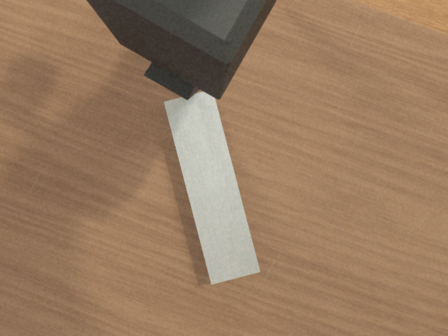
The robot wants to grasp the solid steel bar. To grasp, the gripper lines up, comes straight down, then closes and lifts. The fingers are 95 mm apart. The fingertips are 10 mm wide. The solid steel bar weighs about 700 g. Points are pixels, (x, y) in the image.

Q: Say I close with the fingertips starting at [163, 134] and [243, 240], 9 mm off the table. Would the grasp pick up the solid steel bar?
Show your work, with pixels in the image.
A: Way in: a finger hits the solid steel bar at [241, 252].
Answer: No.
